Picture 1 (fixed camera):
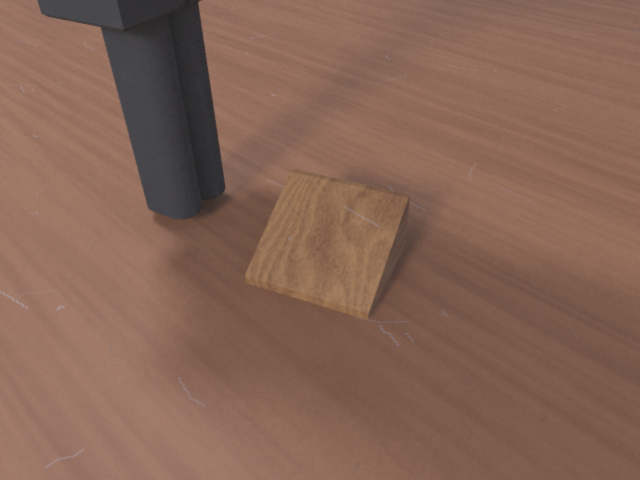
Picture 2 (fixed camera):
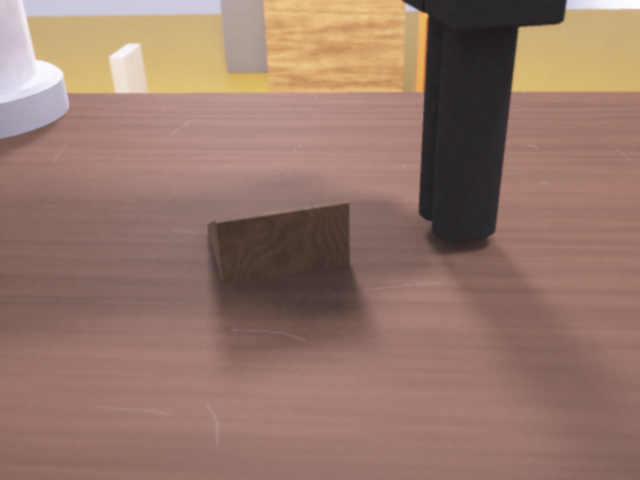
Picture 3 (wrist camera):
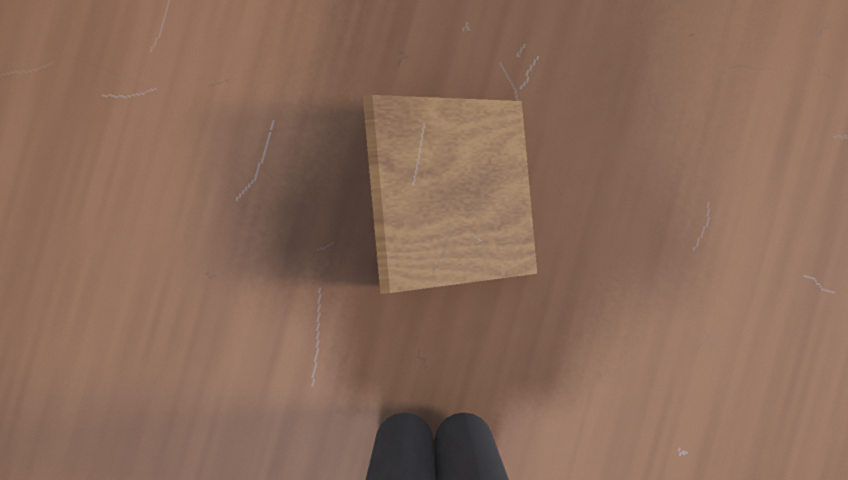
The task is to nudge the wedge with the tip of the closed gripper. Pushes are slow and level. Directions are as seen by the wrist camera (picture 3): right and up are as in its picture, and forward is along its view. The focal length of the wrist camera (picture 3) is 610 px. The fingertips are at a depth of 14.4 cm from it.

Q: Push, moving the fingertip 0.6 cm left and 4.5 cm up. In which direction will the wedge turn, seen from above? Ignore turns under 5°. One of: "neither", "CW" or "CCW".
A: CW

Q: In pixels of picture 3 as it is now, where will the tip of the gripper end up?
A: (407, 264)

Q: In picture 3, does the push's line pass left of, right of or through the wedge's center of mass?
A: Left of it
